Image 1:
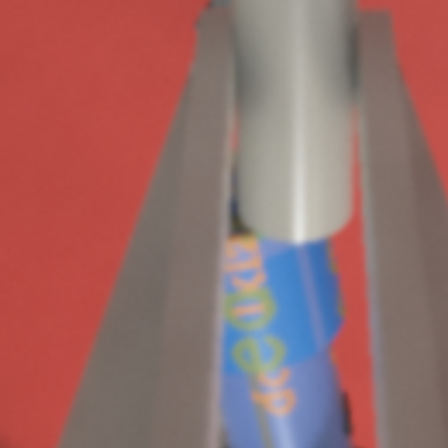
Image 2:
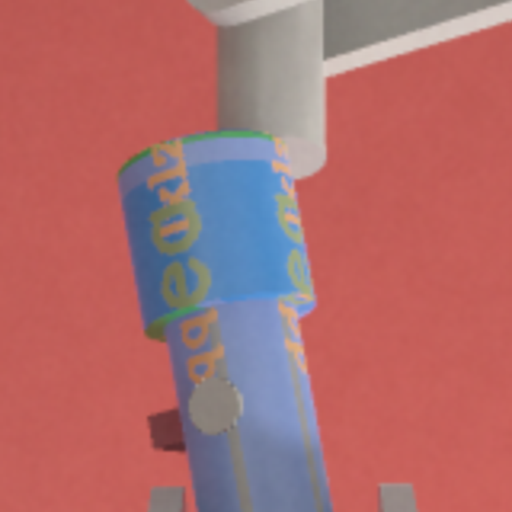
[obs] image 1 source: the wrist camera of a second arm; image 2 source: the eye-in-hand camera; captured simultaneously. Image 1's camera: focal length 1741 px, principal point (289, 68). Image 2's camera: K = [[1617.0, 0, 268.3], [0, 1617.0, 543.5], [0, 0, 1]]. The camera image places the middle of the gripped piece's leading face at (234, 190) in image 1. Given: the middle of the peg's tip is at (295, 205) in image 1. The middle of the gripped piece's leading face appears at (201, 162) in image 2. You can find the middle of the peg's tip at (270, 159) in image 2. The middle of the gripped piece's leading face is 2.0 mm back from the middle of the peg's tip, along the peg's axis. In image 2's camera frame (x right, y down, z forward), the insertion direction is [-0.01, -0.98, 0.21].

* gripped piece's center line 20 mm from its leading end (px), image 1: (267, 335)
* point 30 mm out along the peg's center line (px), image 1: (294, 408)
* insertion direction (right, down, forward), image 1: [0.00, -0.83, -0.55]
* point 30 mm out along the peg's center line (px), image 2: (273, 413)
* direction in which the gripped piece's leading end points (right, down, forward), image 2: [-0.18, -0.98, 0.10]
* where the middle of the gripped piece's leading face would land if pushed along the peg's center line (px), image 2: (201, 146)
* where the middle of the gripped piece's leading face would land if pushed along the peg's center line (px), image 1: (234, 176)

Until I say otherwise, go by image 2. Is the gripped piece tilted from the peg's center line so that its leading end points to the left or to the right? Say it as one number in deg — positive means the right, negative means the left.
-10

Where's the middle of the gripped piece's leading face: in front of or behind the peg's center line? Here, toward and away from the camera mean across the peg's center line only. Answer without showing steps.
in front

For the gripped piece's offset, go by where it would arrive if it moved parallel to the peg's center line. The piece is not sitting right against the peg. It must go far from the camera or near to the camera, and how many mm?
Far from the camera, by 3.4 mm.

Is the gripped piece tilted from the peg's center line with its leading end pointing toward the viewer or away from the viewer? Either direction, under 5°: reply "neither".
toward

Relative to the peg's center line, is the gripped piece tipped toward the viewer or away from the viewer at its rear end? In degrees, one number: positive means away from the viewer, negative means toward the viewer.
+6

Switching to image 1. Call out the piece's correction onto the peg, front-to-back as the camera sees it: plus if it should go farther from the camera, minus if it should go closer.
-5.3 mm
